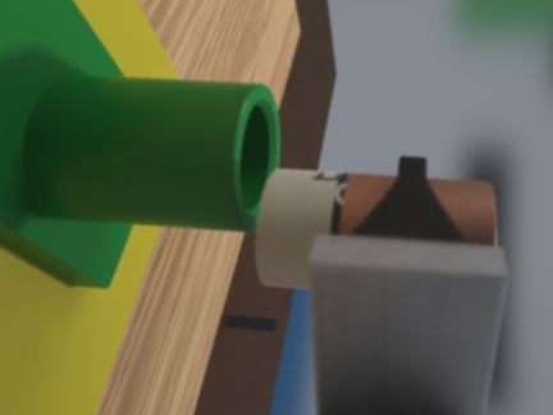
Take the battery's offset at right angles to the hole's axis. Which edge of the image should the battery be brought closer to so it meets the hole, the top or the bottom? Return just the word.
top

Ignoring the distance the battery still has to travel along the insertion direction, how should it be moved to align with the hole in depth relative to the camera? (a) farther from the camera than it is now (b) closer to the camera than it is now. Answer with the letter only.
a

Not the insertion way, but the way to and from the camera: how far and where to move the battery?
12.1 mm farther from the camera

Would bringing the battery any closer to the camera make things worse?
Yes
